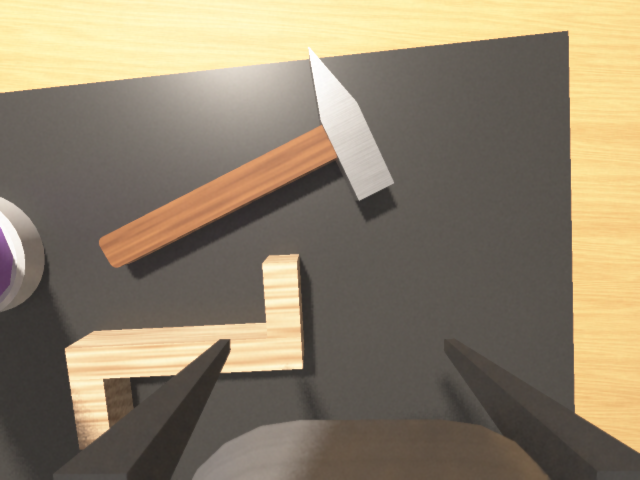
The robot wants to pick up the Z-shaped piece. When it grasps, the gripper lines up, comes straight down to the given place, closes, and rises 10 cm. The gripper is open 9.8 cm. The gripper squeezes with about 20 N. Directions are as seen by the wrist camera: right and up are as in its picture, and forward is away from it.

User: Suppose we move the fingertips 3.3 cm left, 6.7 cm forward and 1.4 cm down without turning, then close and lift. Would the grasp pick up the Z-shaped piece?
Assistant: No
